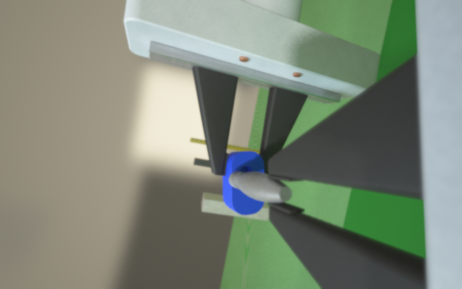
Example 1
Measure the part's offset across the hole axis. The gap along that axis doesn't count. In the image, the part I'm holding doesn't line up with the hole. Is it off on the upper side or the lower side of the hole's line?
lower
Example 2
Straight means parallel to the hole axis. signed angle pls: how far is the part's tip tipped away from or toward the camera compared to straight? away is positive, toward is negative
+3°
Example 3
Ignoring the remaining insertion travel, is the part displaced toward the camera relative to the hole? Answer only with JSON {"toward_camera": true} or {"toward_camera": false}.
{"toward_camera": true}
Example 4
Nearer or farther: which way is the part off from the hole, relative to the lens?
Nearer
